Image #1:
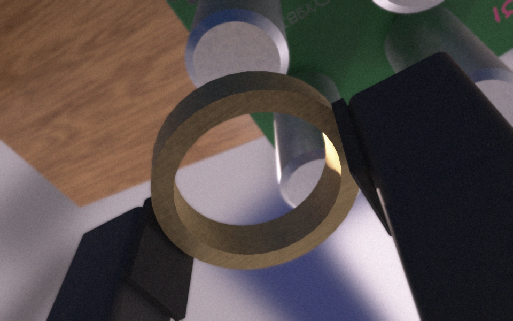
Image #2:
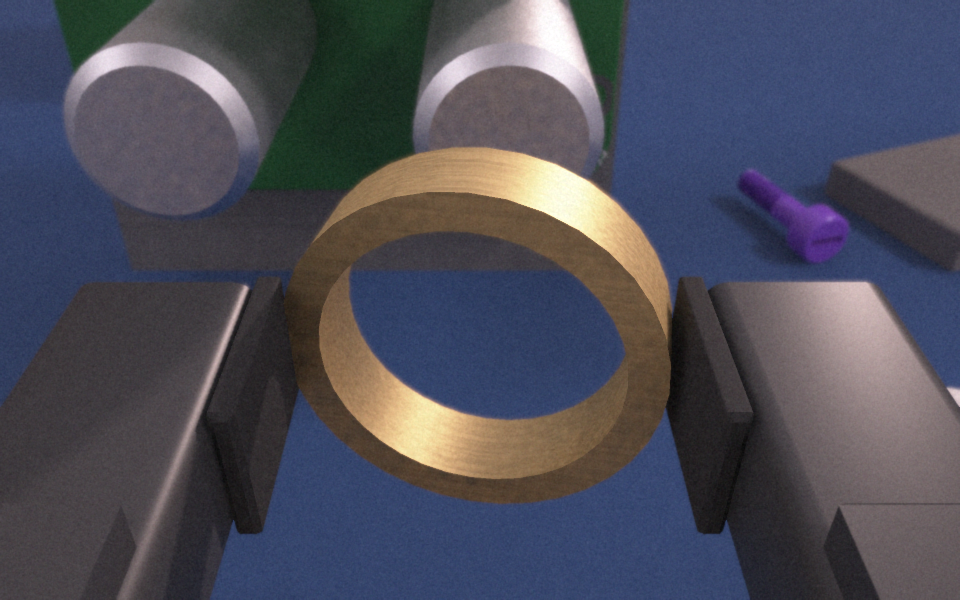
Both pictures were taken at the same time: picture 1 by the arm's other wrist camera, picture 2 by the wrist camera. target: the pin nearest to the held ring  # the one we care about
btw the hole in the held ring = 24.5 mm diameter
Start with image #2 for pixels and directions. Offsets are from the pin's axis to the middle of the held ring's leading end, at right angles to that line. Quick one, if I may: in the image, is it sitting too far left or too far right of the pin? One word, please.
left

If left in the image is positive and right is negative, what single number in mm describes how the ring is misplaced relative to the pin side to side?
+2.9 mm

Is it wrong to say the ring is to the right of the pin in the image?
Yes

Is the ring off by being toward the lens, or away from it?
Toward the lens, 1.4 mm.

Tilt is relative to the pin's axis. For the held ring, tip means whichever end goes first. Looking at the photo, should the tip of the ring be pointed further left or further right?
It should be pointed further left.
